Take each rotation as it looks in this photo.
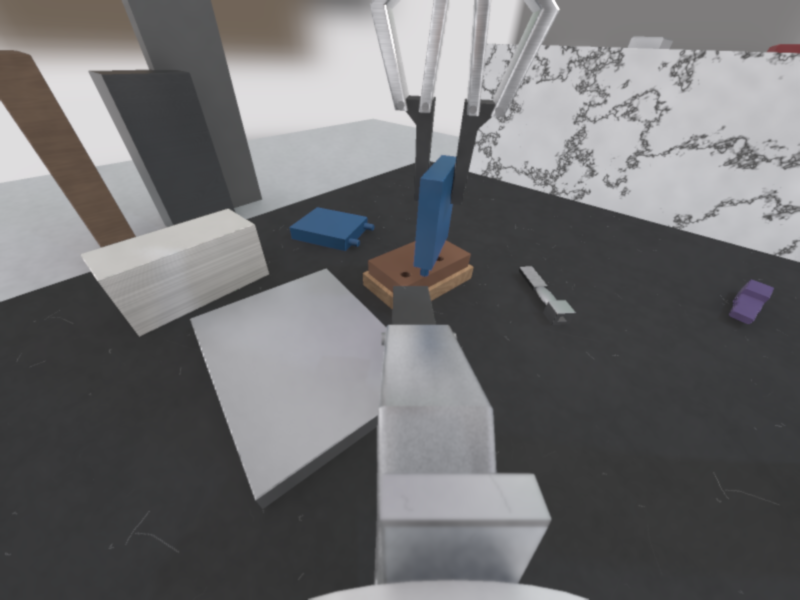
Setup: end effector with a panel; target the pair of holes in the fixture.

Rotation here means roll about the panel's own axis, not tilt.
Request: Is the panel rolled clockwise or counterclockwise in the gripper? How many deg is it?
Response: 11° clockwise
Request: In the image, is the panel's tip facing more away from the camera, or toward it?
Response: Away
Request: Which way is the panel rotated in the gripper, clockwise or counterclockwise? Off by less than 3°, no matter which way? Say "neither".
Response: Clockwise
